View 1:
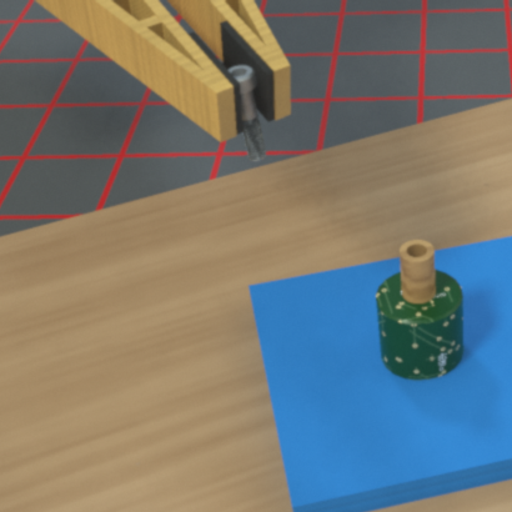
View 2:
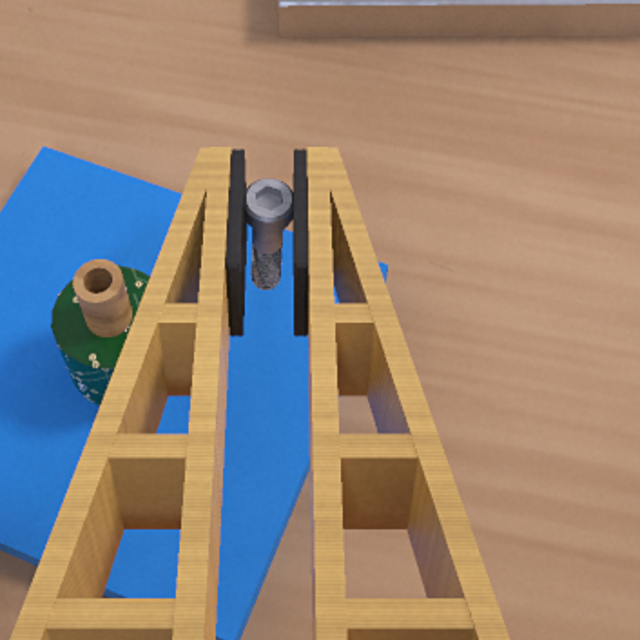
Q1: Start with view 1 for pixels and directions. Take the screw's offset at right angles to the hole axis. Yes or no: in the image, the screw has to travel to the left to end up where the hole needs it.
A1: No

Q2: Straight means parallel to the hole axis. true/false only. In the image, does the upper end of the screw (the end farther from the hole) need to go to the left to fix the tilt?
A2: false
